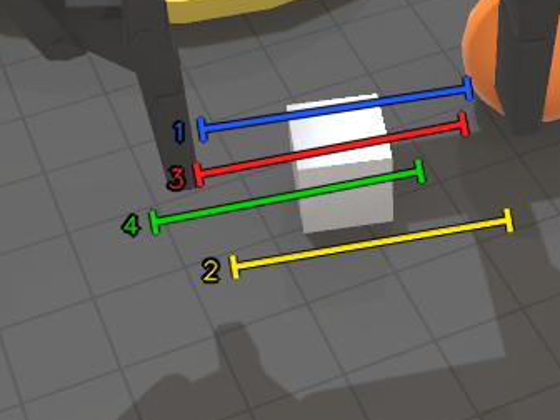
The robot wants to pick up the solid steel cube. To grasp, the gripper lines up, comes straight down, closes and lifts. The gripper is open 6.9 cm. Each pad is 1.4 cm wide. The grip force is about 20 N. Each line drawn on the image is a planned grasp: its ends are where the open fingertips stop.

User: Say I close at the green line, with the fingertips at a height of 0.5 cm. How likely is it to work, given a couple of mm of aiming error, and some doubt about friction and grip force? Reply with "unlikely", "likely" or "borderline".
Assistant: likely
